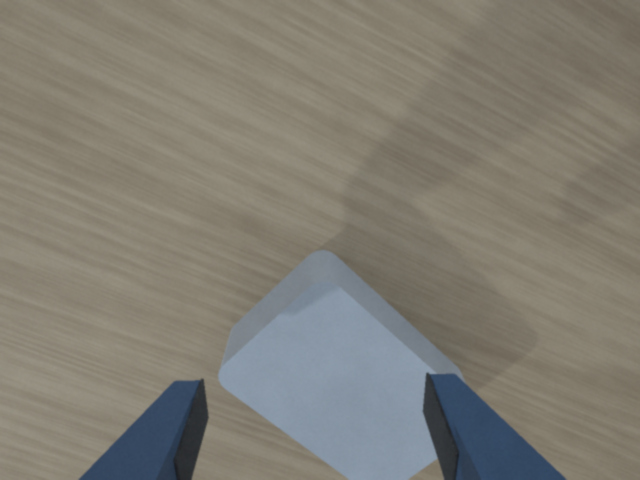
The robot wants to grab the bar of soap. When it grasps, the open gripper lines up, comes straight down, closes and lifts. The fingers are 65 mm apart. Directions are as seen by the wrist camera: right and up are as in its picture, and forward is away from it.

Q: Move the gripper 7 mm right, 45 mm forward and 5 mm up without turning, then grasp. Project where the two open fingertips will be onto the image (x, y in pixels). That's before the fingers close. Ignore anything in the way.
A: (251, 346) and (414, 342)

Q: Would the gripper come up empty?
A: Yes

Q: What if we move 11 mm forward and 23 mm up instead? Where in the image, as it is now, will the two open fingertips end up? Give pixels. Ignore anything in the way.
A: (214, 315) and (416, 310)
